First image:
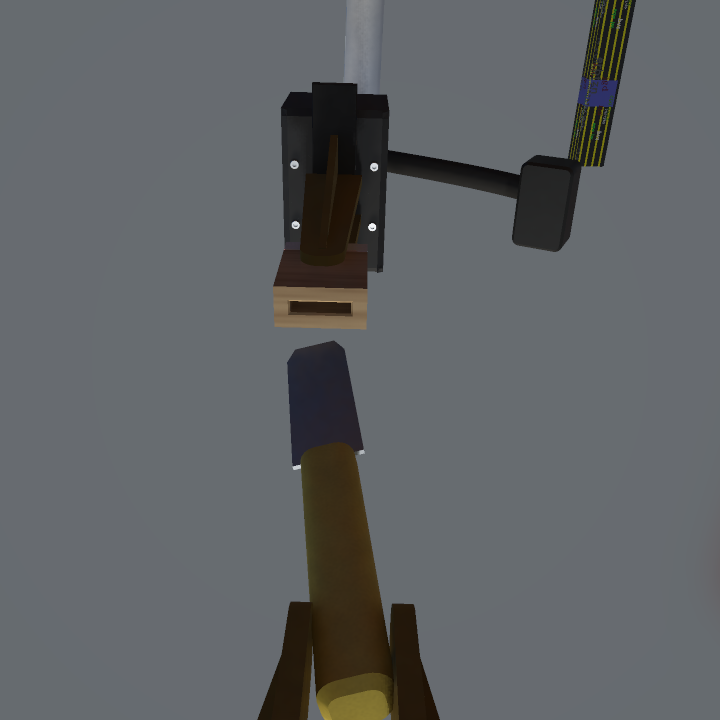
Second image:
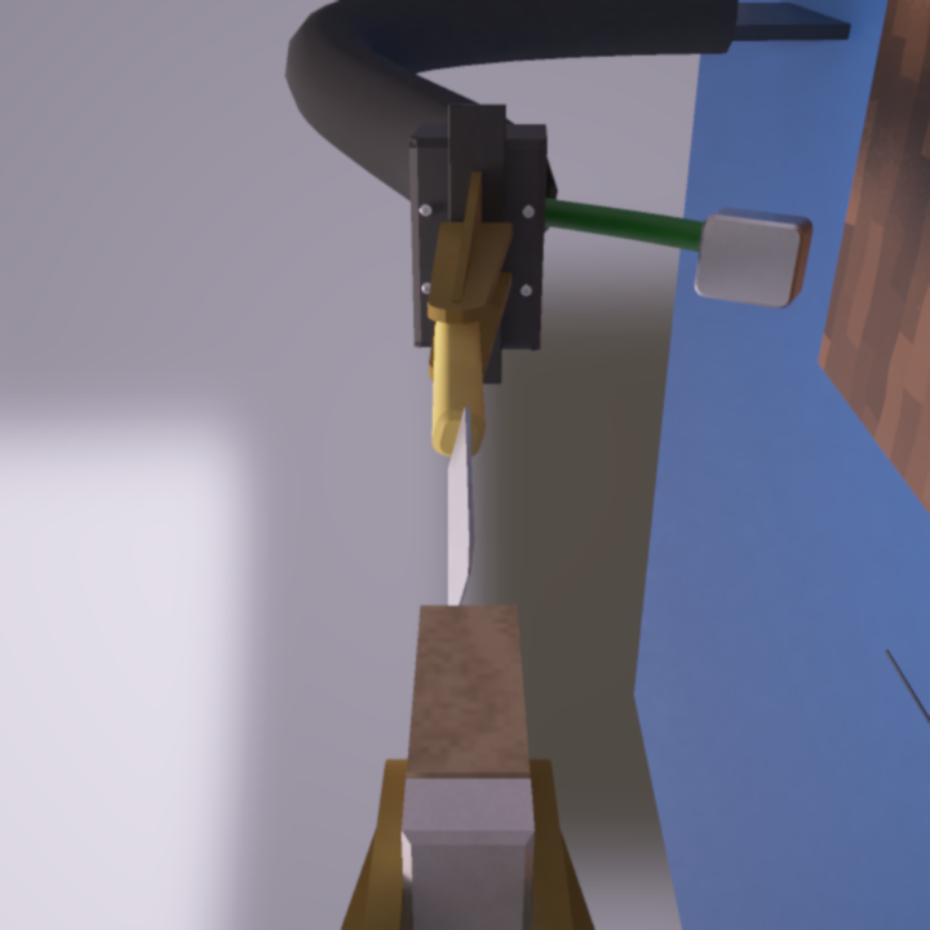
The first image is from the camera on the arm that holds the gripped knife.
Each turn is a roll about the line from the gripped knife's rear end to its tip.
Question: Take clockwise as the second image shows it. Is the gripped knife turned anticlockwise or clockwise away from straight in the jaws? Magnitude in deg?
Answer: Clockwise, 13 degrees
